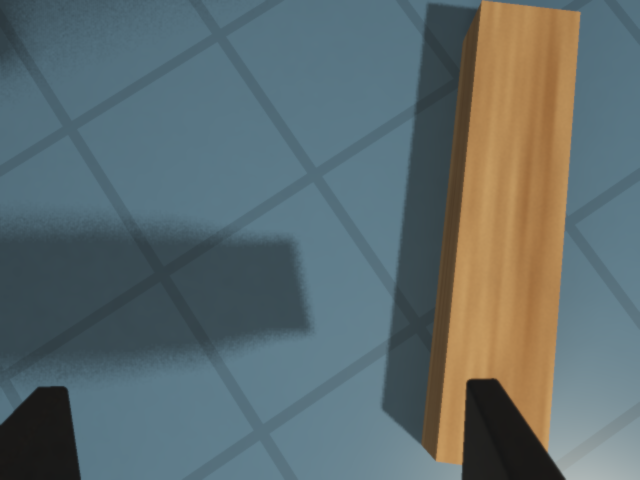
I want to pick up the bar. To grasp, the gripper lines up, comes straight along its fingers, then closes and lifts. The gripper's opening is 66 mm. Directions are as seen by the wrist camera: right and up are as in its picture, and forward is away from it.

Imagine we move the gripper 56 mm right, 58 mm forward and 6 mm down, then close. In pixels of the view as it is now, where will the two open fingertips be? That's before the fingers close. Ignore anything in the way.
(374, 399) and (627, 394)

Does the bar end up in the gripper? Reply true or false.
true
